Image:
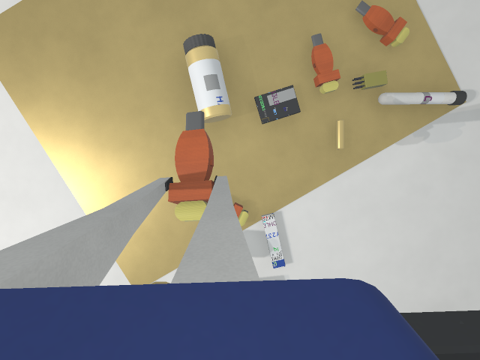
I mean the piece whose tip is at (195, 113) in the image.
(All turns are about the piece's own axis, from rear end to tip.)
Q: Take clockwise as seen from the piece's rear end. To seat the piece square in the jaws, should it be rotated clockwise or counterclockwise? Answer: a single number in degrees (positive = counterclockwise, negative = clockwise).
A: -10
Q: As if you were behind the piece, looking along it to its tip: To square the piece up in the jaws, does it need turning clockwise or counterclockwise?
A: clockwise
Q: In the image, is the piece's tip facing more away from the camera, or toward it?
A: away
